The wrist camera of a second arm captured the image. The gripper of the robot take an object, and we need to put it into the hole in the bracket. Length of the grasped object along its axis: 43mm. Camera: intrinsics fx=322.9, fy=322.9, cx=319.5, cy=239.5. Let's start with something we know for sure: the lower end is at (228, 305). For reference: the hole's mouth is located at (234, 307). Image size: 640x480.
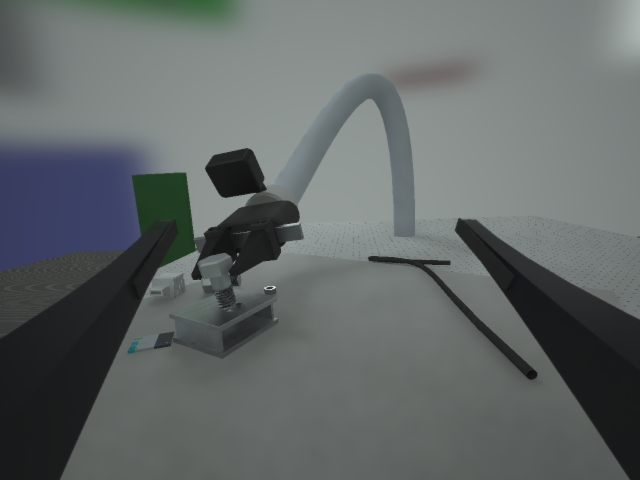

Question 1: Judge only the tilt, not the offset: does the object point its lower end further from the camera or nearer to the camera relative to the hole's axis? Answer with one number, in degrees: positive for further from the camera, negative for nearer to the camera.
1
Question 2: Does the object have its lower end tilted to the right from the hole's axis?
Yes
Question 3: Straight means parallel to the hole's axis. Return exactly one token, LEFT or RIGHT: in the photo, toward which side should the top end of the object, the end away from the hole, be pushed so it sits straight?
RIGHT
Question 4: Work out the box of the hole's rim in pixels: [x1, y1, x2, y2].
[224, 303, 244, 311]
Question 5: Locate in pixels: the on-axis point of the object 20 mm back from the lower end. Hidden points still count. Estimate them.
(221, 284)
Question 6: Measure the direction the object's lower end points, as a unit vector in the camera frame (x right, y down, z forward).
[0.21, 0.95, 0.25]
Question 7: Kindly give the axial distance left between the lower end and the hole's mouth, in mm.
2.1
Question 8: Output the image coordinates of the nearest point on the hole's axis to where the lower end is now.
(234, 304)
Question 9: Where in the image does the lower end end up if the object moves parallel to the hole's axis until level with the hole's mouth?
(228, 307)
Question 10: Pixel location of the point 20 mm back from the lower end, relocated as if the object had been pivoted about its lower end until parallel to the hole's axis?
(225, 283)
